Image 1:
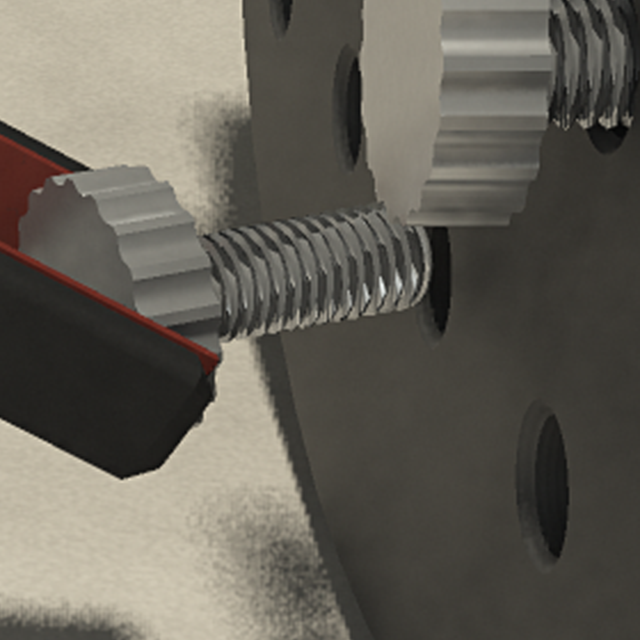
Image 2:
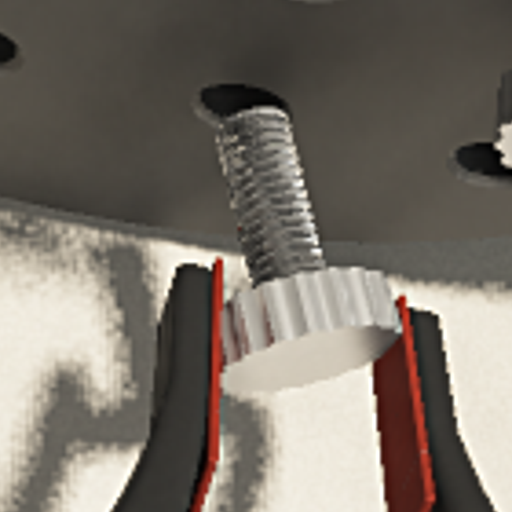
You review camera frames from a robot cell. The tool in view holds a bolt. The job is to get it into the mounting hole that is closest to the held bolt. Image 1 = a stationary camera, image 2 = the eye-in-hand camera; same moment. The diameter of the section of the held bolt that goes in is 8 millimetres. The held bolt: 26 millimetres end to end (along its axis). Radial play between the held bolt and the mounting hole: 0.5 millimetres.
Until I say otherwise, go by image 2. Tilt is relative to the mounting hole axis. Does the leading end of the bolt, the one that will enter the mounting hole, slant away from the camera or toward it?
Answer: toward
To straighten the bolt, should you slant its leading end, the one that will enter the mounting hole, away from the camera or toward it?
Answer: away
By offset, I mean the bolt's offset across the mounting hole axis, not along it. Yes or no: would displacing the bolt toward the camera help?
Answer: No
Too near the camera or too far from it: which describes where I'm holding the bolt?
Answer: Too near the camera.
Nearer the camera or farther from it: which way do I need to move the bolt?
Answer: Farther from it.
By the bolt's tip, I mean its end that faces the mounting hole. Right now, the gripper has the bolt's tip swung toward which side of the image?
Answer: Left
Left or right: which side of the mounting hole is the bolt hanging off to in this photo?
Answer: right
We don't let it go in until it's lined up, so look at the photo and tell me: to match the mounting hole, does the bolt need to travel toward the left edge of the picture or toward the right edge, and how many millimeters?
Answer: Toward the left edge, 1 mm
